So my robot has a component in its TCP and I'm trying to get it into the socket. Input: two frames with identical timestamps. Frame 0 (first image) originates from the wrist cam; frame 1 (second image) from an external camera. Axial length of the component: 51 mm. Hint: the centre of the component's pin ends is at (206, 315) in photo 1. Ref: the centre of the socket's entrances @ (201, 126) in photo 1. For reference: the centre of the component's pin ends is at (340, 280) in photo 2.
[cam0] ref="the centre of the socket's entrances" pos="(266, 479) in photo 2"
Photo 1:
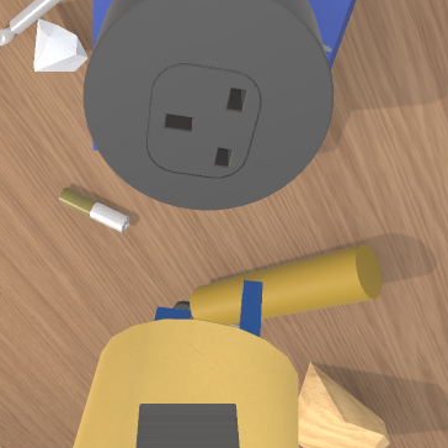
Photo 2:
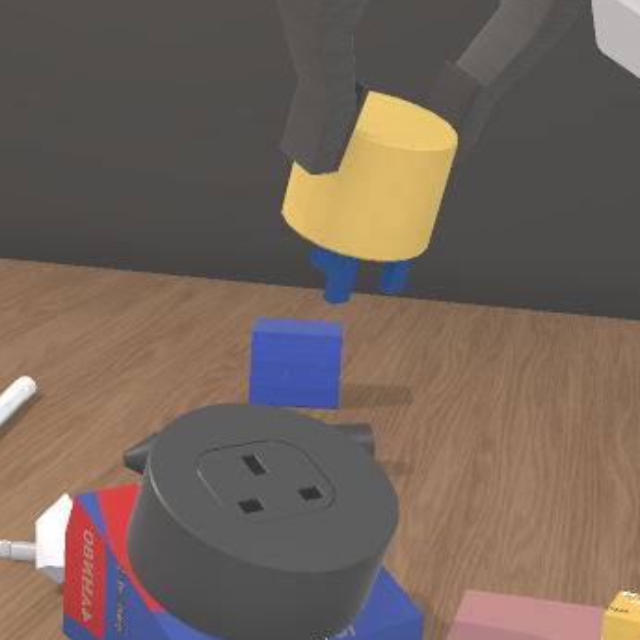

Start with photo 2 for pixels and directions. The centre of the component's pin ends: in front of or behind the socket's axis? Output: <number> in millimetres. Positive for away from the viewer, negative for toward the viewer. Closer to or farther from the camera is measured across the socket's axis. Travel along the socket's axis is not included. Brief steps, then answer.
Photo 2: leading end at (340, 280), socket at (266, 479)
Photo 1: leading end at (206, 315), socket at (201, 126)
Let g be the gap along the axis, d the offset away from photo 2's camera, and s the offset to the right in photo 2
s ≈ 1.6 mm
In photo 2 it looks 59.9 mm out along the axis: 0.8 g + 0.6 d = 59.9
In photo 1 it looks 42.1 mm out along the axis: 0.53 g - 0.64 d - 0.55 s = 42.1
Solving: g = 77.3 mm, d = -3.2 mm
Final answer: -3.2
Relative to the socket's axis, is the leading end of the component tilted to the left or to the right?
Right
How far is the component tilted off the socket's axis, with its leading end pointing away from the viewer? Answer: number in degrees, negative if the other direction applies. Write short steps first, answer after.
If it were straight, the component would be seen about 62° from end-on
It's seen about 66° from end-on
Its rear end leans 66 - 62 = 4° away from the viewer, so its leading end points toward the viewer
Final answer: -4
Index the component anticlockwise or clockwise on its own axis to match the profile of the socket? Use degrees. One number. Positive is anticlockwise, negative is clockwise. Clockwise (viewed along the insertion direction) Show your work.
Across its leading end, its midline runs from (314, 262) to (367, 298)
Matched to the socket, that would run from (318, 261) to (363, 299)
So it's rolled about 8° anticlockwise
Final answer: -8
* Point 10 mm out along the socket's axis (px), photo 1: (201, 143)
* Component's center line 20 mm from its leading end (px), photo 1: (196, 391)
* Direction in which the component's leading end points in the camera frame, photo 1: [0.13, -0.74, 0.66]
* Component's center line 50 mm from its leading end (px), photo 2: (384, 118)
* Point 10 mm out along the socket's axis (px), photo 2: (275, 454)
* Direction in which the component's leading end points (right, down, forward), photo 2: [-0.28, 0.88, 0.39]
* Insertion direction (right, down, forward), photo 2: [-0.33, 0.83, 0.45]
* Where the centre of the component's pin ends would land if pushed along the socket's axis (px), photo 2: (269, 486)
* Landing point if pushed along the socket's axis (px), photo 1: (210, 129)
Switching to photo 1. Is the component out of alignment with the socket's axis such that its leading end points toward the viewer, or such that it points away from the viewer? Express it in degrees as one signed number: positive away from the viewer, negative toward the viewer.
1
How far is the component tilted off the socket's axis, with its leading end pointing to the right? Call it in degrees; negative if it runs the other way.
5
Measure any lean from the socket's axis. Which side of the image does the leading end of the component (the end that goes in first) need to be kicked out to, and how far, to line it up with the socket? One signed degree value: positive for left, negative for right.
5°
